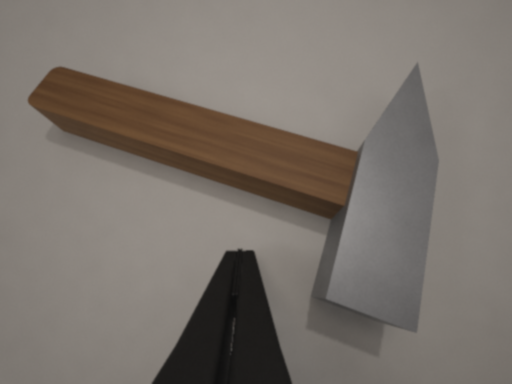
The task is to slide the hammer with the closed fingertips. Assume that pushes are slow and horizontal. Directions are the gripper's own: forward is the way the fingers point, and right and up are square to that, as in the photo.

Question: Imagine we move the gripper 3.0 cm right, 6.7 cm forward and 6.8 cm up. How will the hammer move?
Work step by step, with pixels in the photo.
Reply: The push goes from (240, 259) to (294, 91).
In the photo, it goes mostly up.
The center of mass is at (359, 196). Projected to the push's height, it's at (354, 200).
The push's line passes left of the center of mass.
Pushing up, left of the center of mass, turns it clockwise.
Answer: It slides, and turns clockwise by about 50° (seen from above).

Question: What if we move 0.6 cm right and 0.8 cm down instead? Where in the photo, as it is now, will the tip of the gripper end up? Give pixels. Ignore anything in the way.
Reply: (253, 272)

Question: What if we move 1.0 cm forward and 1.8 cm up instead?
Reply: (240, 215)
